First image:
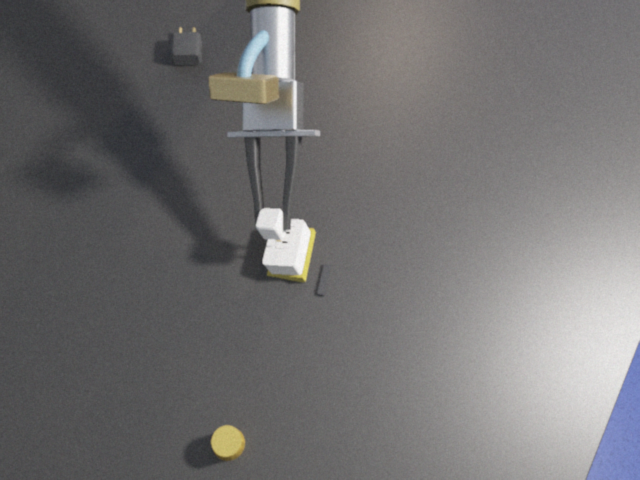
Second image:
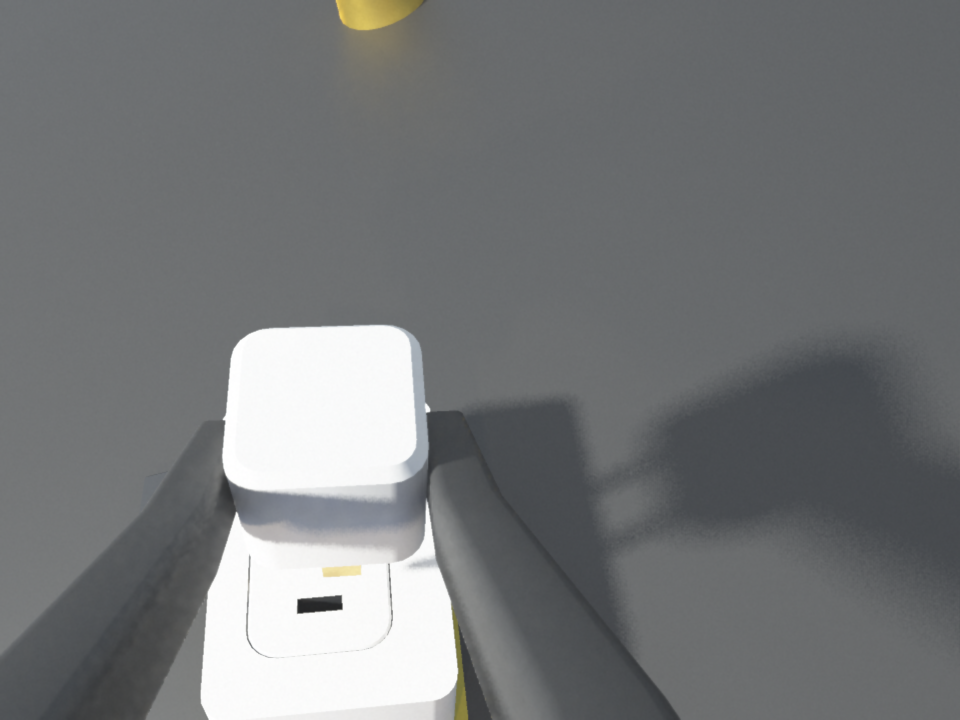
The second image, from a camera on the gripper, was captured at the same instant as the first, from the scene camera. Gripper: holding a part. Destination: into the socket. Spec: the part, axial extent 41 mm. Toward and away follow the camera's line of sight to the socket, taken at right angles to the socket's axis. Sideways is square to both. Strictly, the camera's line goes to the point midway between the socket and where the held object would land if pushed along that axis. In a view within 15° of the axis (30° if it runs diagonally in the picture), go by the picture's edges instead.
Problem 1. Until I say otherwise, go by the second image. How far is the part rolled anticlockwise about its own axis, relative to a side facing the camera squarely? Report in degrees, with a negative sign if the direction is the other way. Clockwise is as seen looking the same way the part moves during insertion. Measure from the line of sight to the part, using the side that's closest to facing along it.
-5

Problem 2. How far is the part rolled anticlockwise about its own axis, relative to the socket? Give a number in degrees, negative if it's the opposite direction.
-1

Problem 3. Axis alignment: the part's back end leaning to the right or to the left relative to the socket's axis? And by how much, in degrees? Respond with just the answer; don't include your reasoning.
right, 1 degree

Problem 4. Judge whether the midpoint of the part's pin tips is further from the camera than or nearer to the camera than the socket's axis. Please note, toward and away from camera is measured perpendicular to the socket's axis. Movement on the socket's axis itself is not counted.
further

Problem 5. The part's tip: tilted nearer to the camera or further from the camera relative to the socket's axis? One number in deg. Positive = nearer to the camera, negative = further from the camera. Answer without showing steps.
-1
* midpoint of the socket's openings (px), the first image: (285, 237)
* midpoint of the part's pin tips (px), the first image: (280, 236)
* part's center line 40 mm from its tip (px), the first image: (268, 218)
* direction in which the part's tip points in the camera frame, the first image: [0.28, 0.49, 0.83]
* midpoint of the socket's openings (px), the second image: (319, 569)
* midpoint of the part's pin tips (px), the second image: (342, 538)
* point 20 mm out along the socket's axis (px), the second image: (308, 510)
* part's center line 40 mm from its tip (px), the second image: (327, 398)
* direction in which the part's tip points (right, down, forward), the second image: [-0.06, 0.62, 0.78]
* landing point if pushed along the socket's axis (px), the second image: (344, 555)
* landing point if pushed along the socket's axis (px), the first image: (282, 239)
